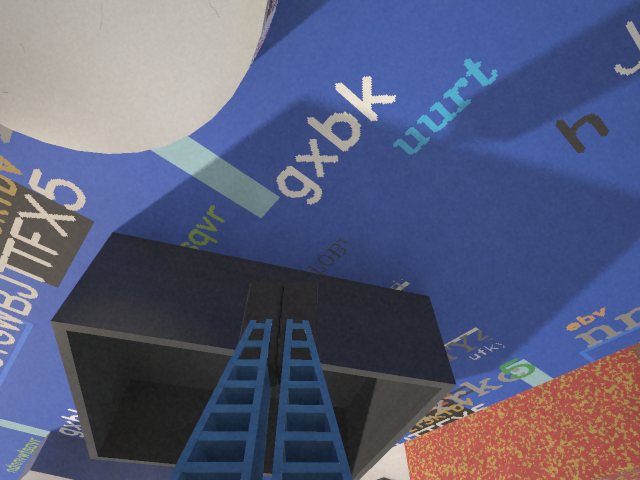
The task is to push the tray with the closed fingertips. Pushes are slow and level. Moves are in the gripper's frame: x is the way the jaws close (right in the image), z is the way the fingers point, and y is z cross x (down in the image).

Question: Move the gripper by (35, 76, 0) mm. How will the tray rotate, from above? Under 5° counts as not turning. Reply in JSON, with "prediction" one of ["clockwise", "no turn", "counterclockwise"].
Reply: {"prediction": "clockwise"}
